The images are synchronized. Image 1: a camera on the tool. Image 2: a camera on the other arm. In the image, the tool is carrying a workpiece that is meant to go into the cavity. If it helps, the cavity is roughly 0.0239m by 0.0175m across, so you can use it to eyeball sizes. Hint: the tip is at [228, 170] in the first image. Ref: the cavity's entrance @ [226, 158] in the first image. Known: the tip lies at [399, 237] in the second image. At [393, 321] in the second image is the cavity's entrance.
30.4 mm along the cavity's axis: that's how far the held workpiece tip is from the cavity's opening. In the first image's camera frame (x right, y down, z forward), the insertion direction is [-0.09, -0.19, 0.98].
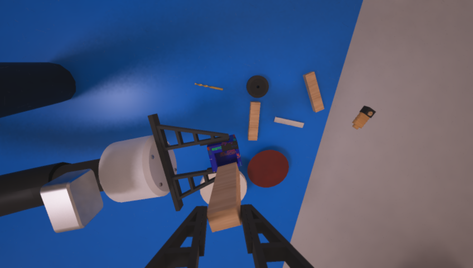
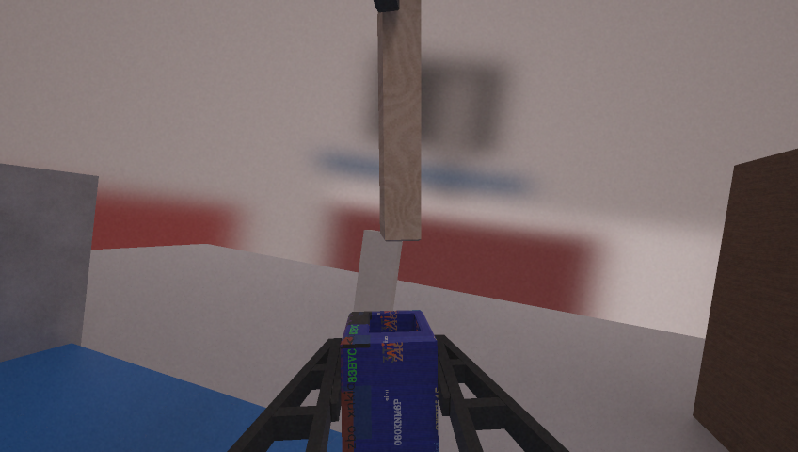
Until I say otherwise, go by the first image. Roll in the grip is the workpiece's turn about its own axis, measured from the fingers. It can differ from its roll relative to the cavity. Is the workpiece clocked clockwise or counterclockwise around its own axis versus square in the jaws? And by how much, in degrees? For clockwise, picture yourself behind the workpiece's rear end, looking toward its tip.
16.8 deg counterclockwise
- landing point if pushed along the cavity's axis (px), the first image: [227, 160]
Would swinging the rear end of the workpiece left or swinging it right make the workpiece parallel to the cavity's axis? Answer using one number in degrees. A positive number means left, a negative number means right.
-5.1
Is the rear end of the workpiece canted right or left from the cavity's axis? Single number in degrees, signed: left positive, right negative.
+5.1
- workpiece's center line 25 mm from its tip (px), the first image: [227, 180]
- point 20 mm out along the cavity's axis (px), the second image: [392, 266]
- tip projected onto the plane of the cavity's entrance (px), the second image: [400, 320]
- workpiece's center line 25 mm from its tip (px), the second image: [398, 168]
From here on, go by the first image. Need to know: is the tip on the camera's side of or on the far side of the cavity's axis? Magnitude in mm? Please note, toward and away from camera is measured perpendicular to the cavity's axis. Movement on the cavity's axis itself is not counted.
2.4 mm to the far side
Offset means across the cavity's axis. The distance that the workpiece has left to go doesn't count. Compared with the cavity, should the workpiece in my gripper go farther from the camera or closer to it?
It should go closer to the camera.
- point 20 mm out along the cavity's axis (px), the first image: [227, 164]
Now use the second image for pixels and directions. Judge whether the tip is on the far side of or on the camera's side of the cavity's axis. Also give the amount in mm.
0.8 mm to the far side
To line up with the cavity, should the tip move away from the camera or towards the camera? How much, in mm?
0.8 mm towards
